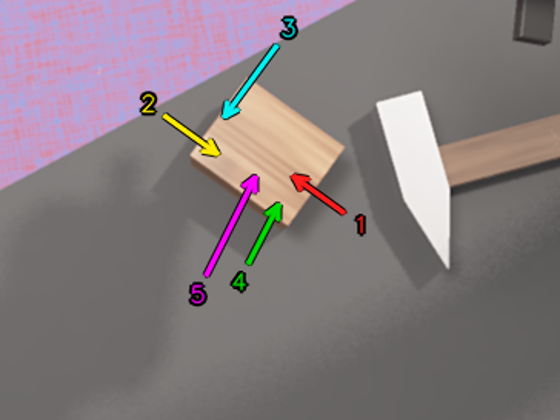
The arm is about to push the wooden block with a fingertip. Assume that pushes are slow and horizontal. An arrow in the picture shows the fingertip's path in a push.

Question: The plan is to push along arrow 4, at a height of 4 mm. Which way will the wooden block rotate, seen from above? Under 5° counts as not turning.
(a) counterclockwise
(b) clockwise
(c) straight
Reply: a
